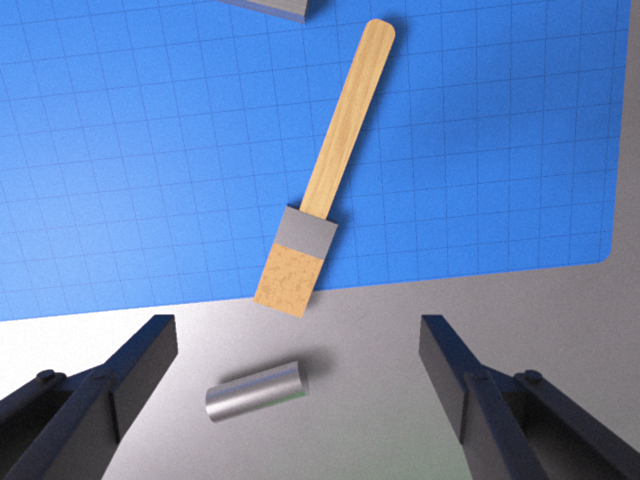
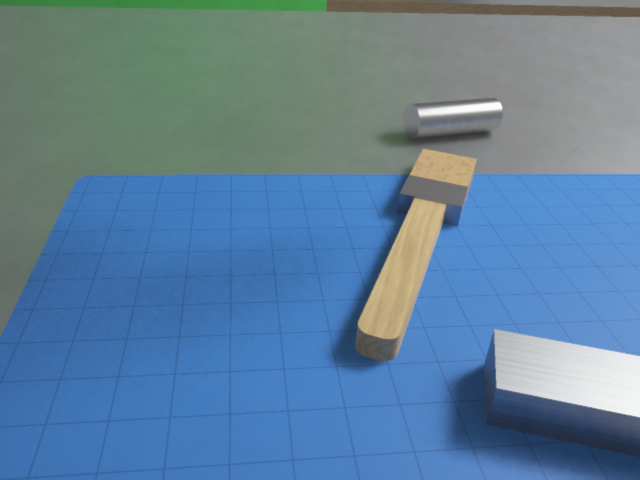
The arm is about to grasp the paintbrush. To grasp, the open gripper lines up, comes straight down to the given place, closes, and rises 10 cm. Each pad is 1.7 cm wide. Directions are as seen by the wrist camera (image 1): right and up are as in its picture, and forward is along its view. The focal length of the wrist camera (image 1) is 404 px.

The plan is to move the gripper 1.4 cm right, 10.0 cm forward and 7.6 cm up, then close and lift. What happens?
It's held firmly, and lifts cleanly.
